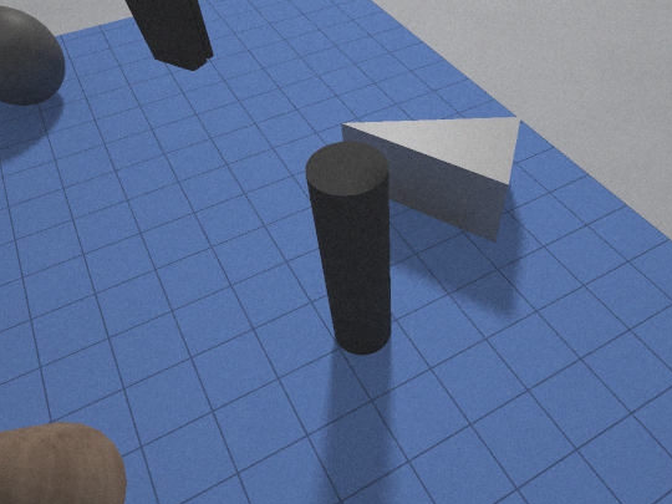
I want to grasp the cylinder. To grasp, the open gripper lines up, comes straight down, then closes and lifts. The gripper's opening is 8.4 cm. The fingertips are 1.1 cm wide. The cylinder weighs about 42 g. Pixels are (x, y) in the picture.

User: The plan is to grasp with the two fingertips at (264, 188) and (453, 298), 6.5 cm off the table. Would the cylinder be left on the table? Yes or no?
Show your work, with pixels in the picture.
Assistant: Way in: clear.
The fingers overlap it by 2.7 cm from their tips.
Width at the pads: 2.5 cm
Once gripped, the pads press on it head-on.
Weight: about 42 g
Center of mass: (356, 264), 0.4 cm horizontally from the middle of where it's gripped
The pads can hold that.
Answer: No
